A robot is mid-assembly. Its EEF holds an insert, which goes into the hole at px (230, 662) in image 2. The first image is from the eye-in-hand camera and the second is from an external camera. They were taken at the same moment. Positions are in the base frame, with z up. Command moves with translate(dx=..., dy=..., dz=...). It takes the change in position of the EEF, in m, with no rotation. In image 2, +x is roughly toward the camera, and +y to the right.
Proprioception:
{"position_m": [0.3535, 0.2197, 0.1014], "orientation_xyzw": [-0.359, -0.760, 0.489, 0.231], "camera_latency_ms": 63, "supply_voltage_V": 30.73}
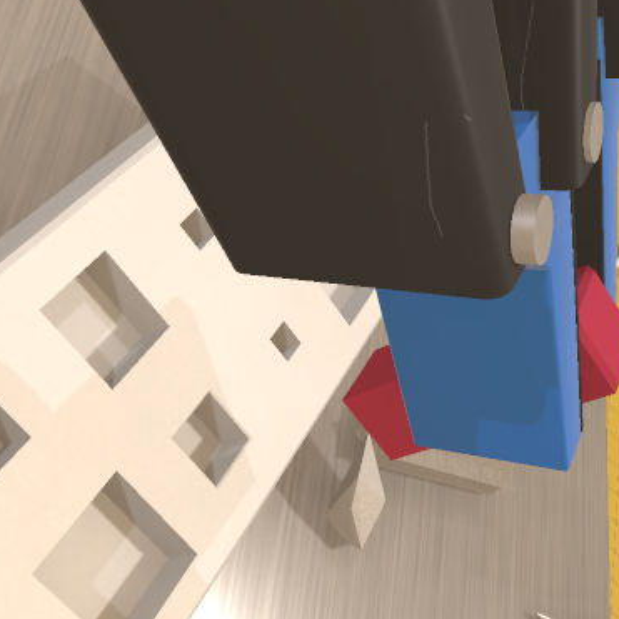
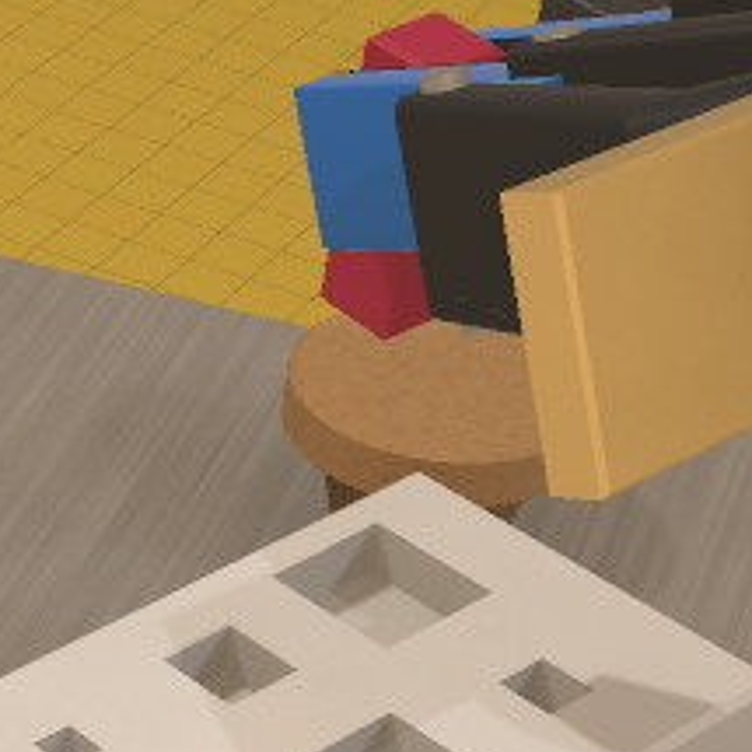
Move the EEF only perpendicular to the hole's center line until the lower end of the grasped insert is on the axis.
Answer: translate(dx=0.0029, dy=-0.0123, dz=0.0000)
